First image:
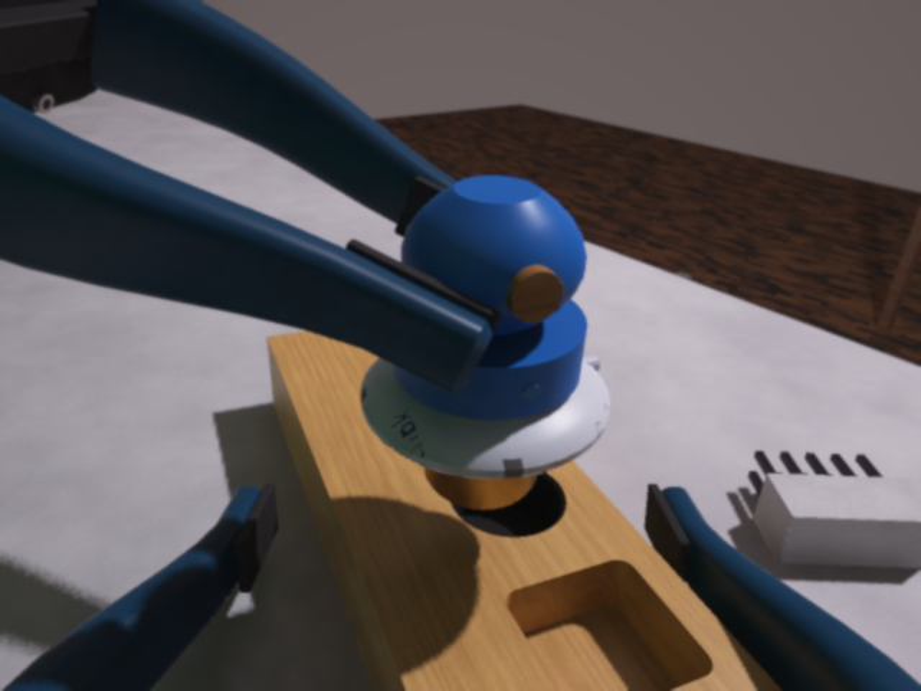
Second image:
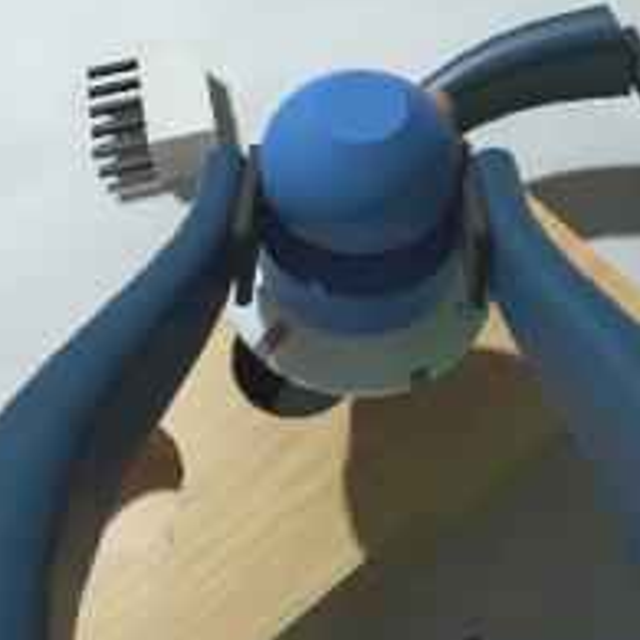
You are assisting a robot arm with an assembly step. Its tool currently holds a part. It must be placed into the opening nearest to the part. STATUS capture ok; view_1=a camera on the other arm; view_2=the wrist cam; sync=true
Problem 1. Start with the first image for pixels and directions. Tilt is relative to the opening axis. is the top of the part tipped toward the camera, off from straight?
yes
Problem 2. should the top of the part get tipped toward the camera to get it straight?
no
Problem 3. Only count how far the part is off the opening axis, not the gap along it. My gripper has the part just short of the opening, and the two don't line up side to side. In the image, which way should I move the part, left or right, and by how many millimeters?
Right, 7 mm
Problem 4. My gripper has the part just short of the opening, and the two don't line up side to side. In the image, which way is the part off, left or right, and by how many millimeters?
Left, 7 mm
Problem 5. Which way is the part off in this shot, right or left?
It's off to the left.
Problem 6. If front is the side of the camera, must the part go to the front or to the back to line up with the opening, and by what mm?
To the back, 13 mm.
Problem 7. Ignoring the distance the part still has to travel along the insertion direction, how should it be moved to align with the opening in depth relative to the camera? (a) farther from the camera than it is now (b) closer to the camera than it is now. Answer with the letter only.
a
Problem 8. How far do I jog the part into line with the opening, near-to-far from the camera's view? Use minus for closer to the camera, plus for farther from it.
+13 mm
